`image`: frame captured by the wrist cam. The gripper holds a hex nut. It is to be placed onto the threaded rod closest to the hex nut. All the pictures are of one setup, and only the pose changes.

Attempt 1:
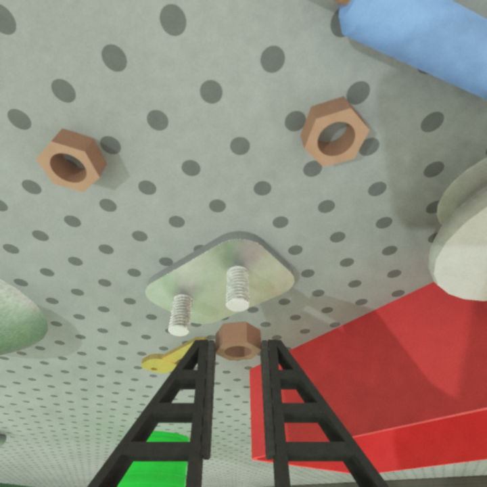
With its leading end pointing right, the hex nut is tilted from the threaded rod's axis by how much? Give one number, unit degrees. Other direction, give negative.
-1
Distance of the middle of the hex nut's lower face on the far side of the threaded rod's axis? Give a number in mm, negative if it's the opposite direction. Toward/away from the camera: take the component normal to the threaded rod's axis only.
4.0
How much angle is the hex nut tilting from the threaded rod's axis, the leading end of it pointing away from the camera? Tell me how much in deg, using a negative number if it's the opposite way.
-1

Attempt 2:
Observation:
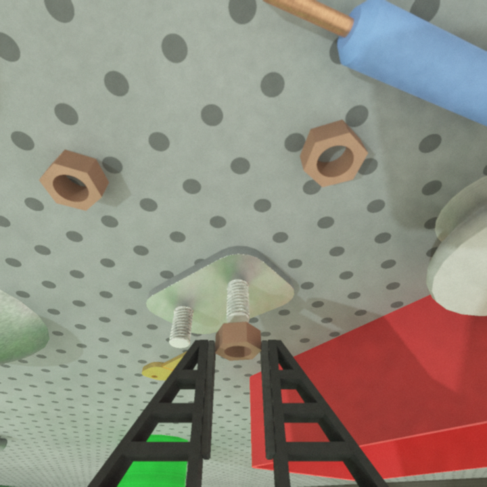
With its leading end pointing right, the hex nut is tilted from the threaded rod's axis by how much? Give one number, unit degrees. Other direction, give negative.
0
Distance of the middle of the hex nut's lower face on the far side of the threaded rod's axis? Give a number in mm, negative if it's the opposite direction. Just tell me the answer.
0.0
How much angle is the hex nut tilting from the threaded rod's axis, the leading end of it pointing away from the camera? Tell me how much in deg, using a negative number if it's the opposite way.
0

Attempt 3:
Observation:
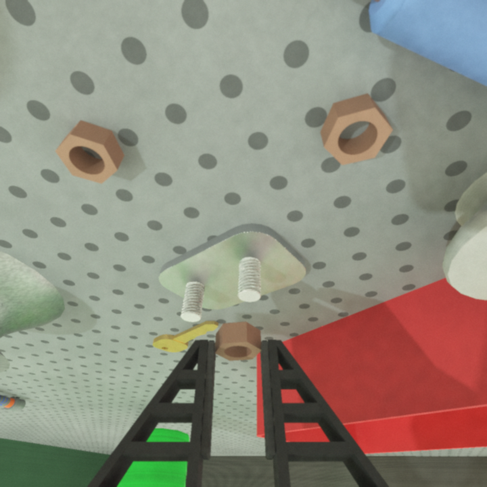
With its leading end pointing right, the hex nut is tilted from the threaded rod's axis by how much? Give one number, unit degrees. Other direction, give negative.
-2
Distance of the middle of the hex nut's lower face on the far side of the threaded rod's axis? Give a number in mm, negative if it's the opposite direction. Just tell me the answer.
3.7
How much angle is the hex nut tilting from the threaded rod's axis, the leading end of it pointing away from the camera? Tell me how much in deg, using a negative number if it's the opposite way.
4

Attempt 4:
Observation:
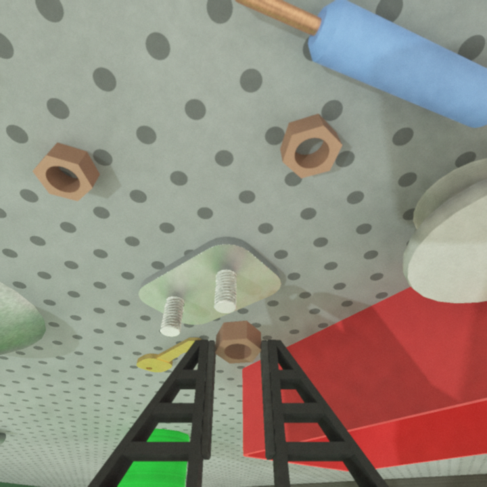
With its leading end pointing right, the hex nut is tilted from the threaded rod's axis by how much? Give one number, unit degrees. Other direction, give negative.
1
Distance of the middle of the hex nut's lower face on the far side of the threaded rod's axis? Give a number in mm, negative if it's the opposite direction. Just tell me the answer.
-0.2
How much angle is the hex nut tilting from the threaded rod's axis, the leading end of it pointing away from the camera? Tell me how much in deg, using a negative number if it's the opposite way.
9

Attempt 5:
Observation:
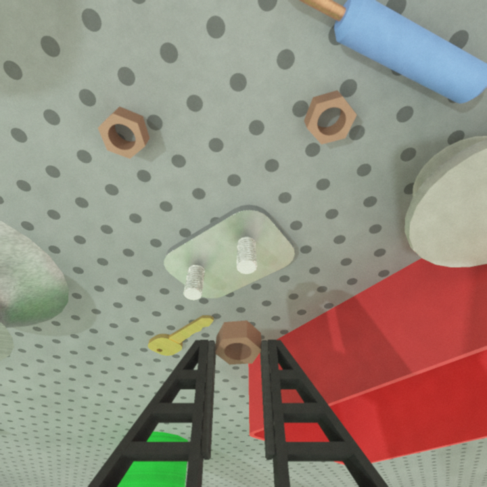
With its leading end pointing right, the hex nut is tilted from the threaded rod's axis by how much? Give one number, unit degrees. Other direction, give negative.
1
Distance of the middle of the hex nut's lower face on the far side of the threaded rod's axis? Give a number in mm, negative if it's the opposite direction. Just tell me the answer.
2.5
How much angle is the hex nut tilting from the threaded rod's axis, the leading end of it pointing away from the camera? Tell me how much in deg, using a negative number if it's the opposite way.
7
